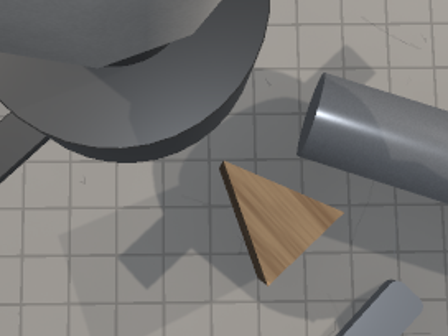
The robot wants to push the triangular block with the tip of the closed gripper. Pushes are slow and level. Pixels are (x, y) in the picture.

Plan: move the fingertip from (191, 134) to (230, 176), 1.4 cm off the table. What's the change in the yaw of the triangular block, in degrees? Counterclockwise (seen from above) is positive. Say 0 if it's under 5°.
0
